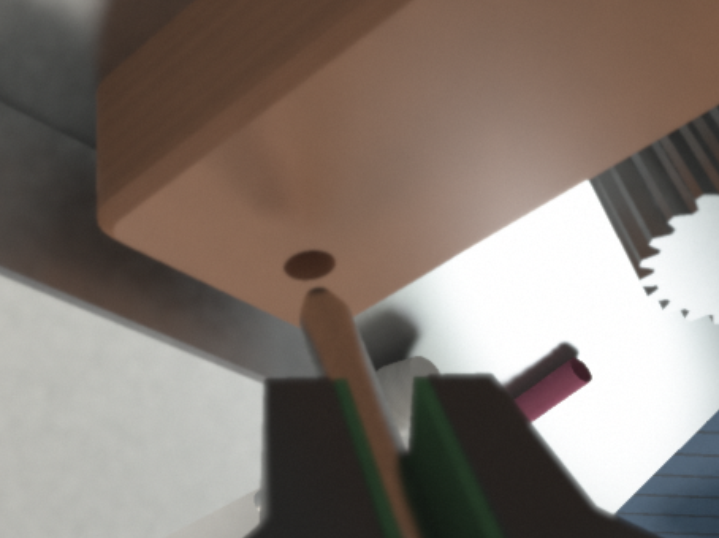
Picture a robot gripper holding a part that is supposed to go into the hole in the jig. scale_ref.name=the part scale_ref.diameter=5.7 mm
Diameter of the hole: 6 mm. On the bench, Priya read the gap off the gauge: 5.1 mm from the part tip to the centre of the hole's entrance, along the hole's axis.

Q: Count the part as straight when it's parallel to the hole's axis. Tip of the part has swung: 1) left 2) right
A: 1
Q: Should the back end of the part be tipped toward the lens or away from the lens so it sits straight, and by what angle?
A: Away from the lens, 23.4°
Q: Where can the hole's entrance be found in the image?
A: (309, 265)
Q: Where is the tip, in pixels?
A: (318, 300)
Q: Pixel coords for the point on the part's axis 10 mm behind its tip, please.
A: (339, 360)
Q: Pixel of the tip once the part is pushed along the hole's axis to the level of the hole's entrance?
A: (310, 259)
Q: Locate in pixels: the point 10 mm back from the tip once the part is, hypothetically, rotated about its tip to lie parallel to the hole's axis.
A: (337, 389)
